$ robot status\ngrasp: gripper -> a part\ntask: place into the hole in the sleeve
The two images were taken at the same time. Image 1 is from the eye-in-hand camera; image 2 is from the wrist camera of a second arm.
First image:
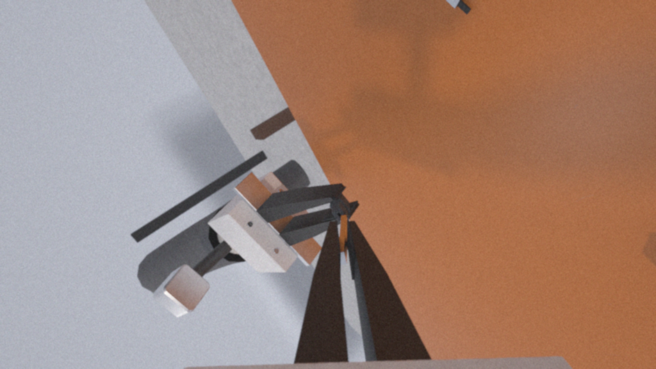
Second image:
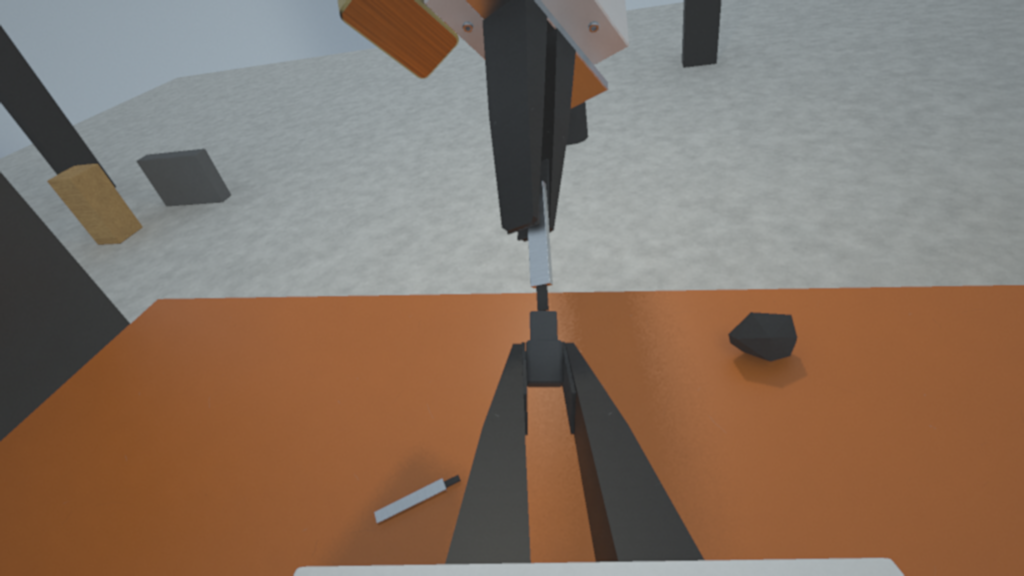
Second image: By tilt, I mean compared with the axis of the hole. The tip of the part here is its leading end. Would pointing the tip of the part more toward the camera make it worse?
No
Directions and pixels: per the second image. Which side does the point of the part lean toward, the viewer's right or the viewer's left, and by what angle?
The viewer's right, 2°
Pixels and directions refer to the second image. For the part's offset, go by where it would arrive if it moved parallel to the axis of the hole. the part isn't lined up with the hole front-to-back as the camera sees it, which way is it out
back, away from the camera
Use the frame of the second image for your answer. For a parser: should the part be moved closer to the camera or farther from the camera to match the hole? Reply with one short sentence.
It should be moved closer to the camera.
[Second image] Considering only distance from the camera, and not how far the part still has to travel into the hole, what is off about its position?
It is too far from the camera
